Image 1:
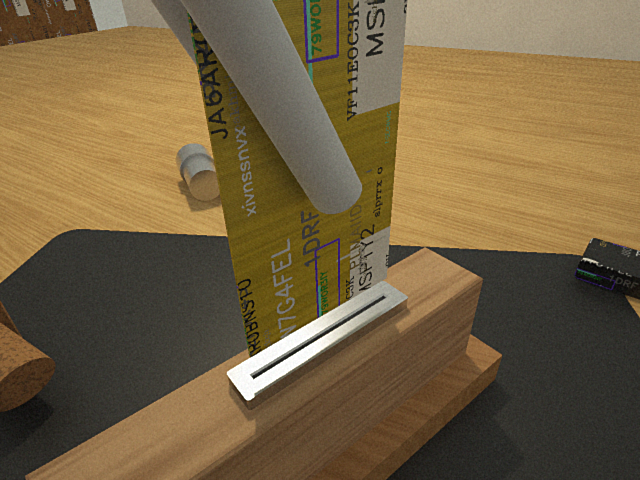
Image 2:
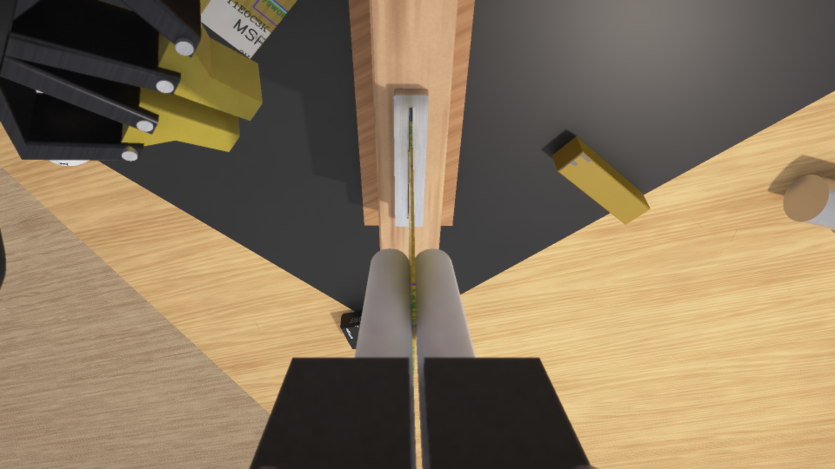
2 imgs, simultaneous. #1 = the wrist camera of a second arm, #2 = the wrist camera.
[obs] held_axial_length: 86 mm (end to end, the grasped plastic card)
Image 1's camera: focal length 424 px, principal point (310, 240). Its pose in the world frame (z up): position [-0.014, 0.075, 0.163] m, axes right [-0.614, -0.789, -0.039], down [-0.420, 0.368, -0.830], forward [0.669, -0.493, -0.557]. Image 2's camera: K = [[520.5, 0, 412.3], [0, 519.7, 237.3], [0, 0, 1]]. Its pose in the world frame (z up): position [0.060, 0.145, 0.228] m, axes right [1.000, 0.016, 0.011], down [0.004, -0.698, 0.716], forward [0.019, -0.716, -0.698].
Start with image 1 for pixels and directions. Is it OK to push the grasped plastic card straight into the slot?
Yes. It's lined up and straight, so push it straight in.

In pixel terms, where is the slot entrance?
(325, 331)

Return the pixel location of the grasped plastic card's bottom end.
(324, 313)

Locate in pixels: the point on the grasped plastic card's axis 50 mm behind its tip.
(319, 164)

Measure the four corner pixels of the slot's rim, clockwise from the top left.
(254, 372), (381, 295), (384, 297), (257, 375)

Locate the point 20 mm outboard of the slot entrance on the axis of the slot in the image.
(324, 283)

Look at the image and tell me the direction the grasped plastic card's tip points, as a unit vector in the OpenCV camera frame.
[0.04, 0.83, 0.56]

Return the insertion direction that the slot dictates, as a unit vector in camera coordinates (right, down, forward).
[0.04, 0.83, 0.56]

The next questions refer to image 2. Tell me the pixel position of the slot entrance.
(410, 168)

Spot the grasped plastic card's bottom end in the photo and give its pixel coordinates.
(410, 180)

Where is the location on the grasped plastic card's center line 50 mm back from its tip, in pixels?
(411, 279)

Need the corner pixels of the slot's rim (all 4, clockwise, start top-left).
(409, 111), (412, 111), (410, 215), (407, 215)

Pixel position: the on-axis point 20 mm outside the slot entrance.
(410, 201)

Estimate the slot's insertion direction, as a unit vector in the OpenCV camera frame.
[-0.01, -0.72, 0.70]

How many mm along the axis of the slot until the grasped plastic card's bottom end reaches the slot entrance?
7.9 mm

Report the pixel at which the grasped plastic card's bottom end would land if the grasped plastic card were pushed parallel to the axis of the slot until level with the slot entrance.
(410, 168)

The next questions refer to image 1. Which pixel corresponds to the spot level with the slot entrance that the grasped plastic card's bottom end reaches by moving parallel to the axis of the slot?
(325, 331)
